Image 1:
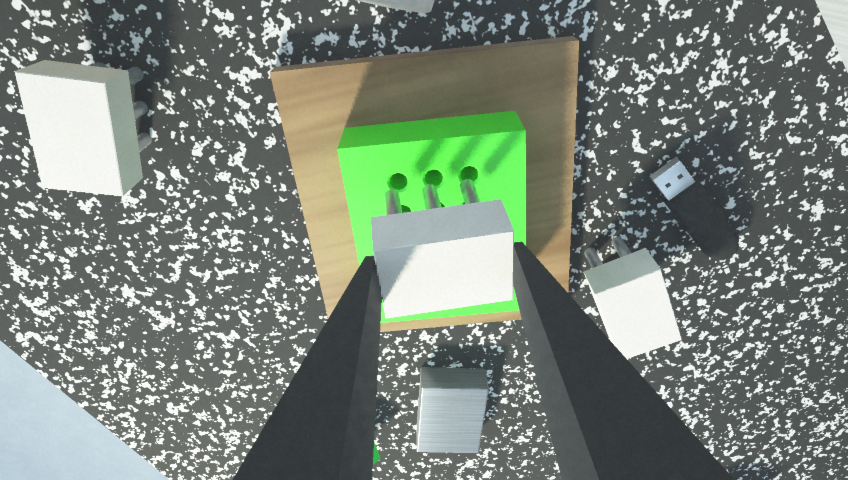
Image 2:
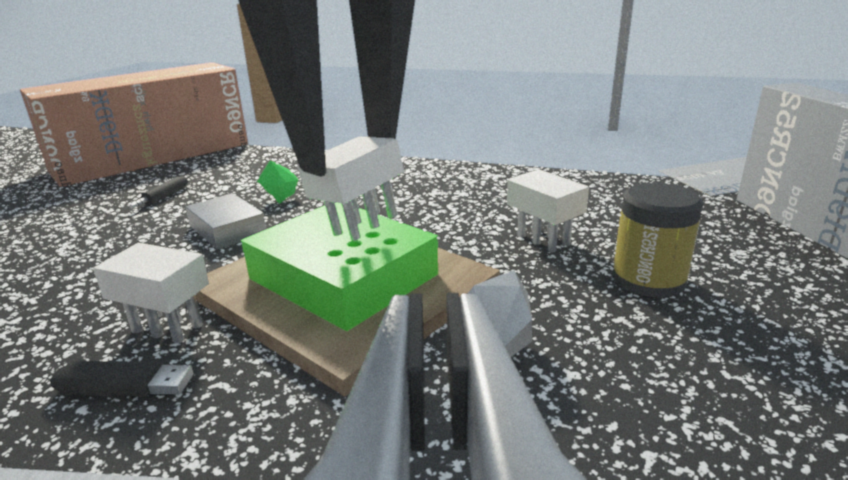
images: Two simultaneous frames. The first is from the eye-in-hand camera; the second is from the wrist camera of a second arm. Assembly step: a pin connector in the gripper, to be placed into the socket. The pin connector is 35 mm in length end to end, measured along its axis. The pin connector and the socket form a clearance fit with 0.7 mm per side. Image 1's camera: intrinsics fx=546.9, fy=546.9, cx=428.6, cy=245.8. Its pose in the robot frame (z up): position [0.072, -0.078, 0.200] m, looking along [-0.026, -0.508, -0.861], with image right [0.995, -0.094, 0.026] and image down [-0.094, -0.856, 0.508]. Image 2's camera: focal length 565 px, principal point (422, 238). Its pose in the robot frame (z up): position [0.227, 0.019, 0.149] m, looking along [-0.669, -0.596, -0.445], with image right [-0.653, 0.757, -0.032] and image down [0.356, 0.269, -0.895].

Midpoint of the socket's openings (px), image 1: (435, 194)
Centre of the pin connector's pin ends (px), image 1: (431, 206)
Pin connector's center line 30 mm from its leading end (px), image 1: (444, 264)
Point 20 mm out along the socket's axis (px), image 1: (437, 222)
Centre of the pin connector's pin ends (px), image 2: (366, 224)
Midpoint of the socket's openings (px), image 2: (363, 247)
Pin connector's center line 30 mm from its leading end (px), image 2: (350, 162)
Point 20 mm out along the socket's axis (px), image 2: (359, 207)
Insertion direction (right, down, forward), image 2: [0.03, 0.90, 0.44]
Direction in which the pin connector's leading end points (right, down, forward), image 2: [0.18, 0.89, 0.42]
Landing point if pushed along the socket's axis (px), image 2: (367, 246)
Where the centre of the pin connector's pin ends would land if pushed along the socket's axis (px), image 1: (430, 191)
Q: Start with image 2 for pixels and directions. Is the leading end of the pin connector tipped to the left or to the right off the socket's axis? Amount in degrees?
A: Right, 8°
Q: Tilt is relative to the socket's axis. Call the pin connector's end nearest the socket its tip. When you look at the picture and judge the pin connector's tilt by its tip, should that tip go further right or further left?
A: The tip should go further left.
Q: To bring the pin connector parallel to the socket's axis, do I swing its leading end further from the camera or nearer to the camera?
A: Further
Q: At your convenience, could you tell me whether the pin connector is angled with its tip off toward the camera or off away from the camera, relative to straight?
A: Toward
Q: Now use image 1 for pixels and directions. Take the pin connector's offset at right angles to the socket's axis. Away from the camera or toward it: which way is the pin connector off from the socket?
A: toward
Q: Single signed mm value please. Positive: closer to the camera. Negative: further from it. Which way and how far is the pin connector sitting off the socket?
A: 1.3
